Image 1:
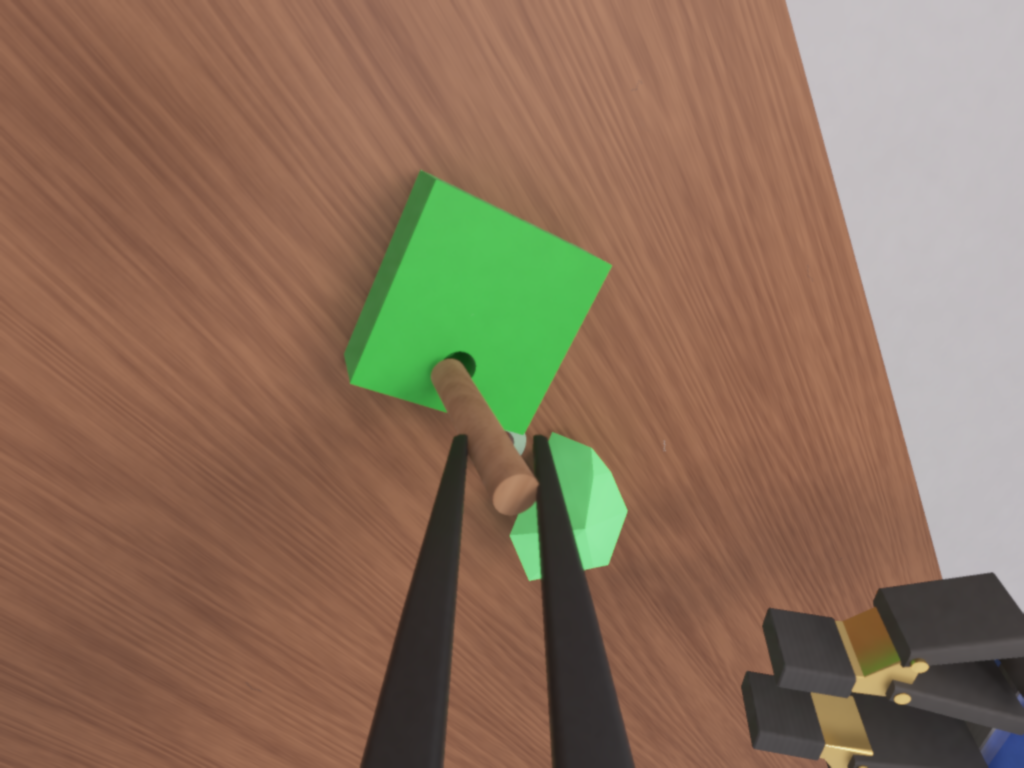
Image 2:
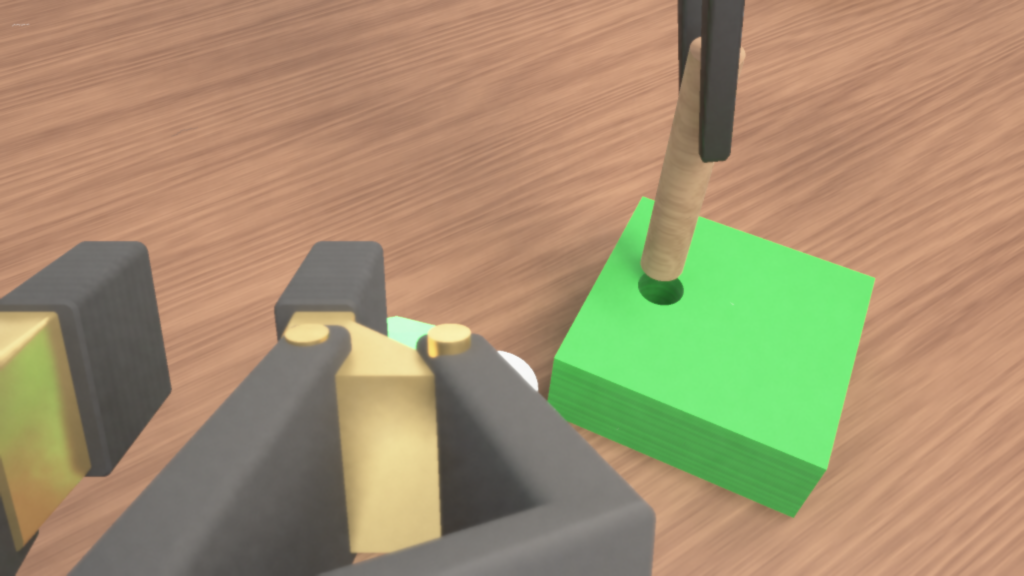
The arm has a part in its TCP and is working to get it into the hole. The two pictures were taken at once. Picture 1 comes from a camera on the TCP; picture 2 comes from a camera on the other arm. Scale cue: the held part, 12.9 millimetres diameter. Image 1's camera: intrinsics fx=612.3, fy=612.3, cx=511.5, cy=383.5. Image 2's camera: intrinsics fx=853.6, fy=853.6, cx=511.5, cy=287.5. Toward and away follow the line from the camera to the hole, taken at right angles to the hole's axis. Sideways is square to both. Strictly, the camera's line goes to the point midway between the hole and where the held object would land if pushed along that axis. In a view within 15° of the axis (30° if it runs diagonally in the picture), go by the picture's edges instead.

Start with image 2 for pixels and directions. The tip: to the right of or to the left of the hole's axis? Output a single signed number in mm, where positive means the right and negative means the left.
-1.6
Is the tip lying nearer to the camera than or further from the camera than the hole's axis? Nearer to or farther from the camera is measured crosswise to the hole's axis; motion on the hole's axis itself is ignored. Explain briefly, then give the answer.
Image 2: tip at [661, 264], hole at [660, 287]
Image 1: tip at [448, 375], hole at [458, 368]
Let g be the gap along the axis, d the offset away from image 2's camera, and s the offset to the right in image 2
s ≈ -1.6 mm
In image 2 it looks 6.7 mm out along the axis: 0.67 g + 0.74 d = 6.7
In image 1 it looks 0.2 mm out along the axis: 0.46 g - 0.64 d - 0.62 s = 0.2
Solving: g = 4.8 mm, d = 4.7 mm
So: Further
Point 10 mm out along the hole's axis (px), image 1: [464, 379]
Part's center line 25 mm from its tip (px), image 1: [466, 406]
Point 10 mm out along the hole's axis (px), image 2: [667, 265]
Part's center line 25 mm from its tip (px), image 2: [677, 205]
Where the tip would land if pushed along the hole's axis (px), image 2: [658, 275]
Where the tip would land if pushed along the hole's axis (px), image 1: [445, 369]
